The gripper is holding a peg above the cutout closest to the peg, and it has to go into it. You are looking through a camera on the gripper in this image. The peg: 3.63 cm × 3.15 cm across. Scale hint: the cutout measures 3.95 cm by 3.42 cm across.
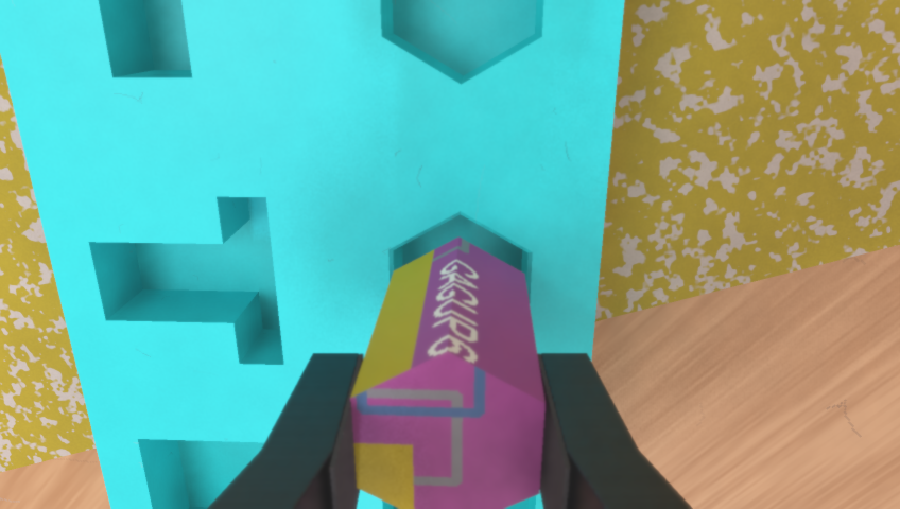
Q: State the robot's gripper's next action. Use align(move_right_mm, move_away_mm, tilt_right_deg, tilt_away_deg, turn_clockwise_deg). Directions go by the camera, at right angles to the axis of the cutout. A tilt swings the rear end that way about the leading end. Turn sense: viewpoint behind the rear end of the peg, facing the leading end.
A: align(0.0, -0.8, 0, 0, 0)
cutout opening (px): [459, 288]
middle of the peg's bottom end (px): [458, 306]
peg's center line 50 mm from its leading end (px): [448, 433]
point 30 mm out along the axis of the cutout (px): [455, 346]
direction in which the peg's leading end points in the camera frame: [0.05, -0.36, 0.93]
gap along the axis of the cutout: 8.7 mm
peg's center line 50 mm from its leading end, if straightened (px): [449, 433]
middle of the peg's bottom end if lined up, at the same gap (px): [458, 303]
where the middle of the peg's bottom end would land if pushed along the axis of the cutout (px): [459, 291]
